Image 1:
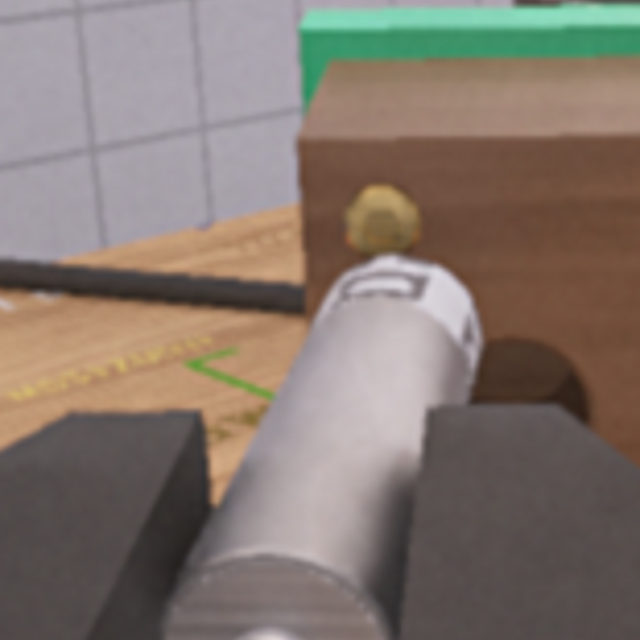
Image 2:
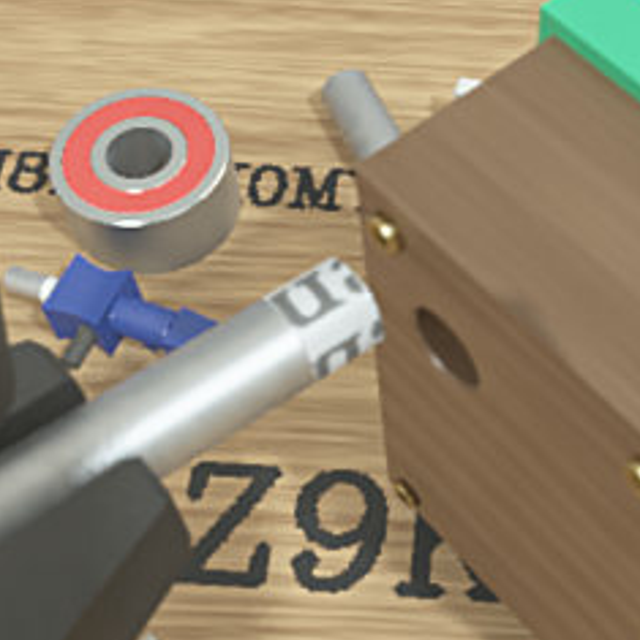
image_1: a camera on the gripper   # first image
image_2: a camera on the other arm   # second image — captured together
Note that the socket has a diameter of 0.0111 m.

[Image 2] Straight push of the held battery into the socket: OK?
Not yet. Swing the held battery's rear end 4° down in the image, pivoting on its tip. Shift the held battery 10.1 mm down in the image and 4.4 mm away from the camera. Then push it straight in.
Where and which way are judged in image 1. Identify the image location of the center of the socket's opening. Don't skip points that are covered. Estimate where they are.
(511, 419)
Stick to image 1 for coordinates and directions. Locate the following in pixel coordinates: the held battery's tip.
(401, 333)
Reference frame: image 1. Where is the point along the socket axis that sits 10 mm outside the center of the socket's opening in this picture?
(513, 475)
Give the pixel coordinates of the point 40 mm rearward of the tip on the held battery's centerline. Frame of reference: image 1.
(291, 619)
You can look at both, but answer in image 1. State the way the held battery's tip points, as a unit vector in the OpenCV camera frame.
[0.06, -0.42, 0.91]
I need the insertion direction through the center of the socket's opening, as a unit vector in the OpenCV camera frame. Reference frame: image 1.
[-0.02, -0.42, 0.91]
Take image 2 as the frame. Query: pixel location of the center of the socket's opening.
(444, 349)
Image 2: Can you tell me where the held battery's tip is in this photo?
(358, 298)
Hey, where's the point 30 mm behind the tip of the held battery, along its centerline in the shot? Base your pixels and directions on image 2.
(107, 451)
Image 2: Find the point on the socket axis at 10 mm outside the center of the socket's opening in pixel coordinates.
(375, 401)
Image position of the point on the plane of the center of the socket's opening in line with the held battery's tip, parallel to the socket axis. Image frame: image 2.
(400, 268)
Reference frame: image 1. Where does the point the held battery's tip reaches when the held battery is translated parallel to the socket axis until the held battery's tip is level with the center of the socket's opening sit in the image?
(404, 305)
